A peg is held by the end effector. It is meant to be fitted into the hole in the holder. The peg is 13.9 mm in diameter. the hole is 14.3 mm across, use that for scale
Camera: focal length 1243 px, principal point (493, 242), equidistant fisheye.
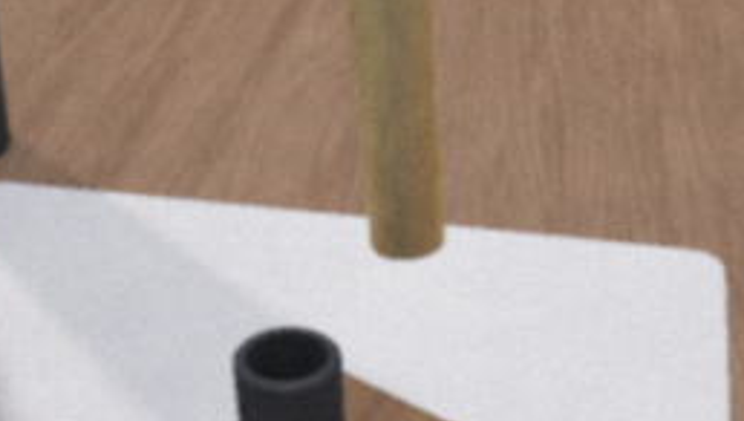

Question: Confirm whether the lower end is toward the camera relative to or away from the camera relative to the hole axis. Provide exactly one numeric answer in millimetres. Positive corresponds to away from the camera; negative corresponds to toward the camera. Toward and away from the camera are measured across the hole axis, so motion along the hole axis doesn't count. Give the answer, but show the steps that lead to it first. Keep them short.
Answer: Lower end at (407, 241), hole at (286, 356)
Gap along the axis ≈ 5.0 mm
Pushed straight in, it lands at (407, 265)
Its miss has a component of 86.7 px away from the camera
Scale that way ≈ 3.17 px/mm
Offset = 86.7 / 3.17 = 27.4 mm
Answer: 27.4
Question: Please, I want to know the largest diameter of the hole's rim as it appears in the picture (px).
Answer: 85 px
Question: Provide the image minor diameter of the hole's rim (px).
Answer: 50 px
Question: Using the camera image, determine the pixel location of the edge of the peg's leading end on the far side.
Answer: (405, 223)
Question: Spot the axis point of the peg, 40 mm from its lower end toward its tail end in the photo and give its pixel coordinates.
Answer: (391, 35)
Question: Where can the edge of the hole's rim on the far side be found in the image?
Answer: (287, 331)
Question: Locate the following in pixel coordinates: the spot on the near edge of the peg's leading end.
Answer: (409, 260)
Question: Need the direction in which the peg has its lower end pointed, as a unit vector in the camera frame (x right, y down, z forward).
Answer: [0.04, 0.87, 0.50]
